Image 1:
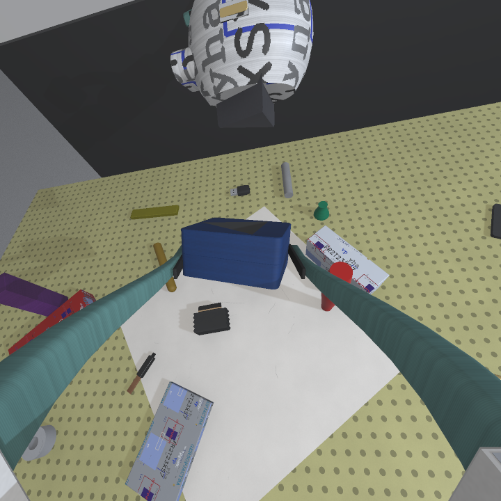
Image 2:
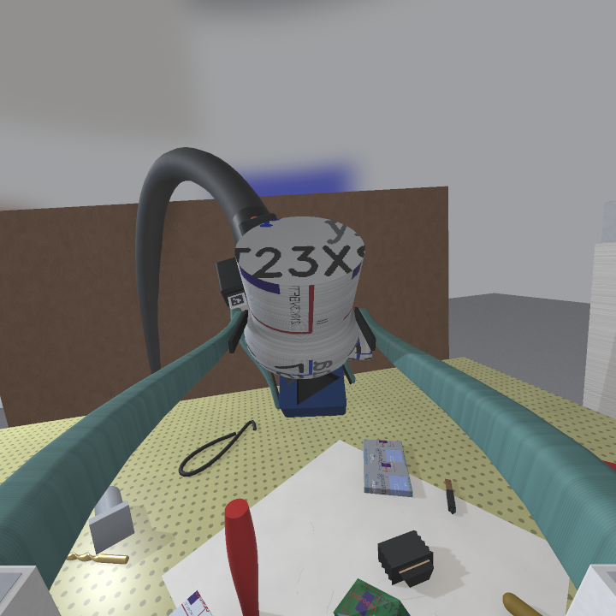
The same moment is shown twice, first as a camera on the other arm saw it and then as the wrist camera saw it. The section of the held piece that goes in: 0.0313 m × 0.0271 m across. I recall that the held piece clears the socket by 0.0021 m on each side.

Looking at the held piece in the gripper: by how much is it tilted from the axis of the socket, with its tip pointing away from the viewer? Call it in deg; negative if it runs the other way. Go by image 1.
-1

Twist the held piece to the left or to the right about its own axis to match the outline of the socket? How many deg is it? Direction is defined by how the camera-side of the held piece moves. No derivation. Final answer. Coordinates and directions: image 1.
0°

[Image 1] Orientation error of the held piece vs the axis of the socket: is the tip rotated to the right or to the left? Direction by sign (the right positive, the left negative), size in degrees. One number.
5

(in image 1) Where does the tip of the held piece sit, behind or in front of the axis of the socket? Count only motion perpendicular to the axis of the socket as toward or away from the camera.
behind

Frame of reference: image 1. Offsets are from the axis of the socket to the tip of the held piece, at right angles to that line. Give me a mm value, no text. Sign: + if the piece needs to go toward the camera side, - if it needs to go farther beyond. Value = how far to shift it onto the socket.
7.1

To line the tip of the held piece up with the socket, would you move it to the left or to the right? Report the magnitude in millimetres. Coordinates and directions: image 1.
3.8 mm left

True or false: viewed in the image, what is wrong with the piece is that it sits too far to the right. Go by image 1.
True
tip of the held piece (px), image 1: [251, 122]
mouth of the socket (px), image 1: [240, 225]
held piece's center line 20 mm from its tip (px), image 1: [249, 76]
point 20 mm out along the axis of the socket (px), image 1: [242, 186]
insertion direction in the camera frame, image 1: [-0.03, 0.96, 0.28]
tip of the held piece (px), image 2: [302, 360]
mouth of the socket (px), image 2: [311, 378]
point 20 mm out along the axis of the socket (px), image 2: [309, 368]
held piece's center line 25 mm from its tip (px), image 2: [301, 340]
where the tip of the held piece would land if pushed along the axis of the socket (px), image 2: [309, 389]
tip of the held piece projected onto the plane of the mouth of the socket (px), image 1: [248, 223]
